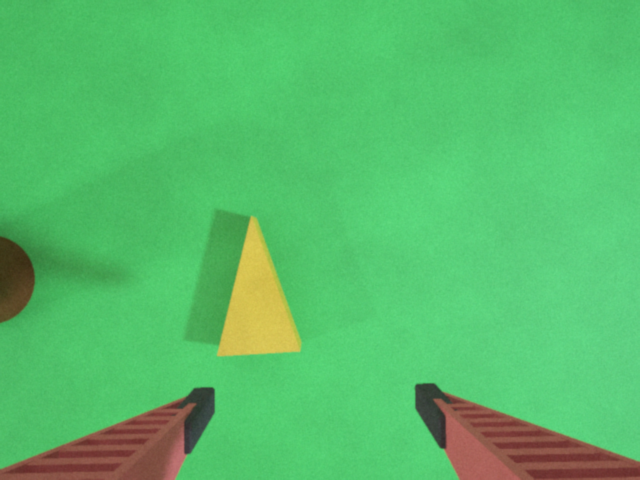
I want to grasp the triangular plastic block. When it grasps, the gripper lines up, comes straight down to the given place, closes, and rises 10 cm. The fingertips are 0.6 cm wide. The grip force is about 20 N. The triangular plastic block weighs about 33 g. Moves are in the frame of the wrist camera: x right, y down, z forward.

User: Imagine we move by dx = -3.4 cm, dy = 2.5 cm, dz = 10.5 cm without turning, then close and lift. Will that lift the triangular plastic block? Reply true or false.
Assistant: false

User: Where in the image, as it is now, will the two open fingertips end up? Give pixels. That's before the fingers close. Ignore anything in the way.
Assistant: [201, 372] and [312, 370]

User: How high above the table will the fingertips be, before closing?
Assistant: 1.3 cm
